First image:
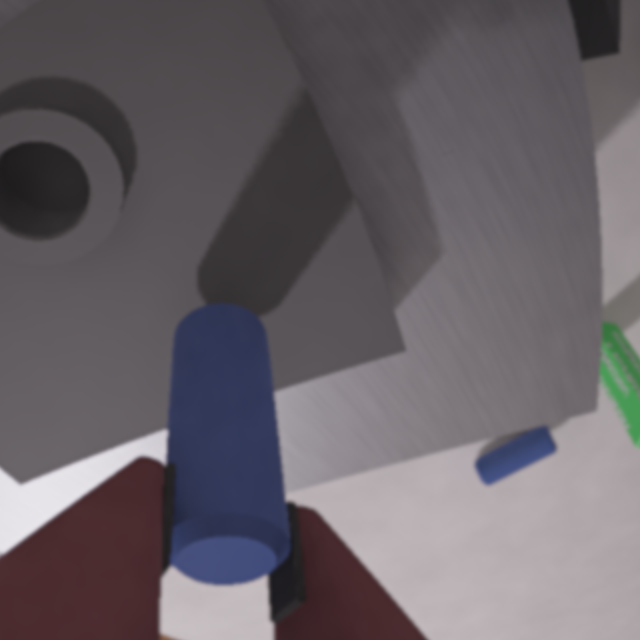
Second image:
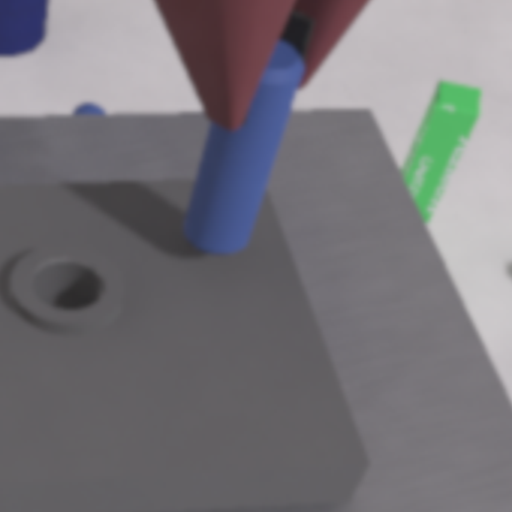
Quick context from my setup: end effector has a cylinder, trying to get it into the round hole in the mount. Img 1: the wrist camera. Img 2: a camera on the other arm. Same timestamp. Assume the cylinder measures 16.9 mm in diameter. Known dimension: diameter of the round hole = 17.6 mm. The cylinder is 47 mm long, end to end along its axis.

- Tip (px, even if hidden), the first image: (220, 335)
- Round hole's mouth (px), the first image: (35, 191)
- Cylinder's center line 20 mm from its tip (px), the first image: (222, 411)
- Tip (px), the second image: (214, 238)
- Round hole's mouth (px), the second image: (67, 283)
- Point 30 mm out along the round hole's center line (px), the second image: (82, 175)
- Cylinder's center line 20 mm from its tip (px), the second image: (235, 166)
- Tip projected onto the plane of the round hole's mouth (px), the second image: (212, 243)
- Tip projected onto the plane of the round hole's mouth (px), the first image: (220, 330)

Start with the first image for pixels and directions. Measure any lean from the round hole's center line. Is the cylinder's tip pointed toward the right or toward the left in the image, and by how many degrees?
Toward the left, 2°

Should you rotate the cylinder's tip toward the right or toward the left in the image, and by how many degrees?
Toward the right, 2°

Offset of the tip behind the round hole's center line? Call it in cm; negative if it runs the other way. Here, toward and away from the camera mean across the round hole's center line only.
1.9

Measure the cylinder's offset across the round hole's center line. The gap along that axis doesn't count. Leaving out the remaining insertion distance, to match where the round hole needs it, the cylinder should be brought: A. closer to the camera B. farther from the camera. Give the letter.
A
